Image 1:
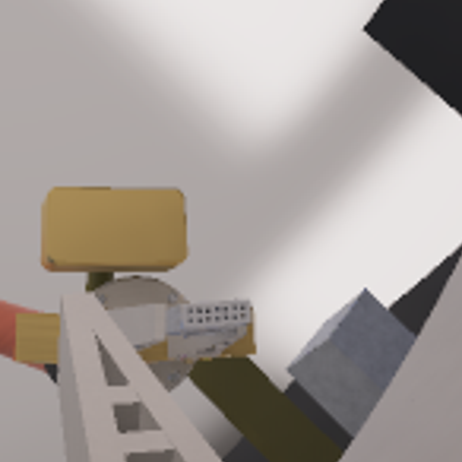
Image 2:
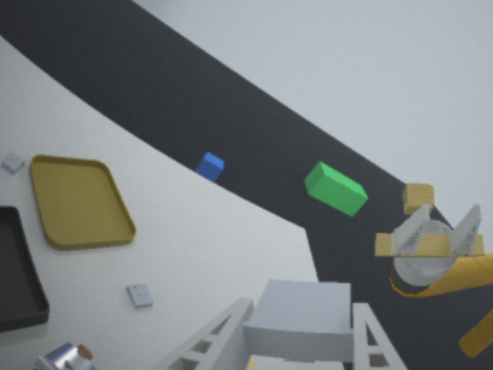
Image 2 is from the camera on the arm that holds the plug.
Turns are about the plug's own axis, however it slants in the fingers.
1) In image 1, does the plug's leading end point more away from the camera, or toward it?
Toward
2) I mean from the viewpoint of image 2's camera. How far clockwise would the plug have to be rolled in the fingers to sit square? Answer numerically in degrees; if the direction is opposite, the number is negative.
-1
